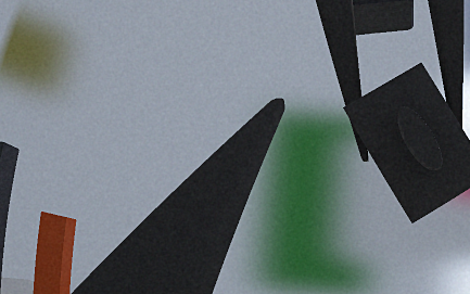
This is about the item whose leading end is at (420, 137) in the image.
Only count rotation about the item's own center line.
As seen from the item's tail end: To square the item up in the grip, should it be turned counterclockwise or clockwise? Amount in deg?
24° counterclockwise
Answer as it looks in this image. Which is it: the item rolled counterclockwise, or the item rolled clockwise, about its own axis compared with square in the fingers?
Counterclockwise
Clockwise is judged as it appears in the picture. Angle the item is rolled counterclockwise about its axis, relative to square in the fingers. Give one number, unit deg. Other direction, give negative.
24
